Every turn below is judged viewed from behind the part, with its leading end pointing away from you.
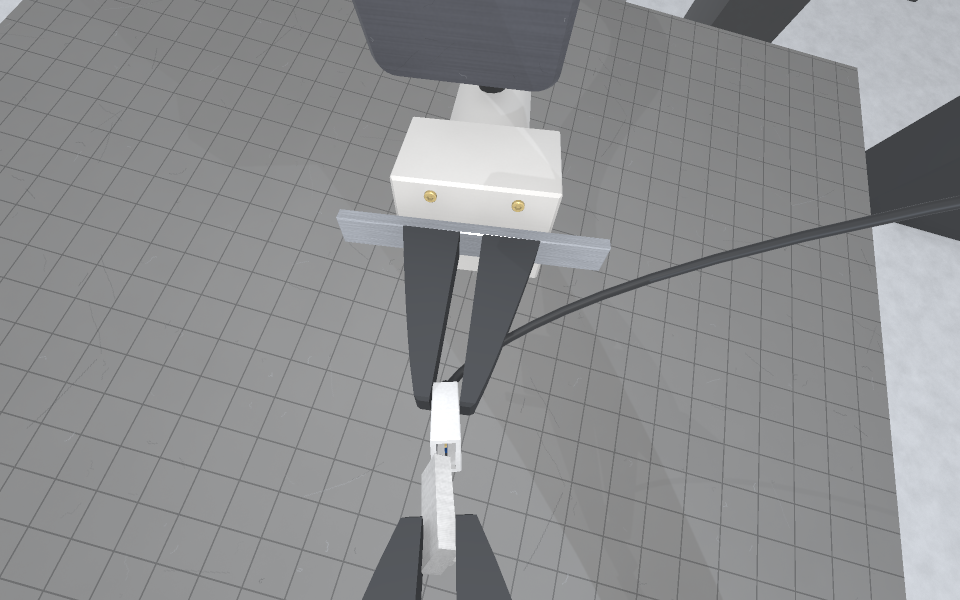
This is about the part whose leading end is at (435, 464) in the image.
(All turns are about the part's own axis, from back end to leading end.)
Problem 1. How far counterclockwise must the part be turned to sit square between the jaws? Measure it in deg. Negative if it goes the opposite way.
25

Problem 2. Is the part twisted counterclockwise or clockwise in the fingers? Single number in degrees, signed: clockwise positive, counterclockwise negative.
25
